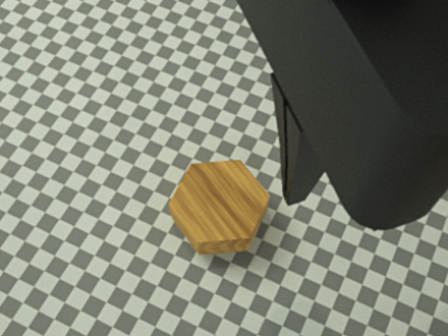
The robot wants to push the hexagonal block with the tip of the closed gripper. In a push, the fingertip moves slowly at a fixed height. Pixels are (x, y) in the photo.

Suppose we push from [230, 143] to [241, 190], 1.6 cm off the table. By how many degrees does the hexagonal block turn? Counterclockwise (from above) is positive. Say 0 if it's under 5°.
-19
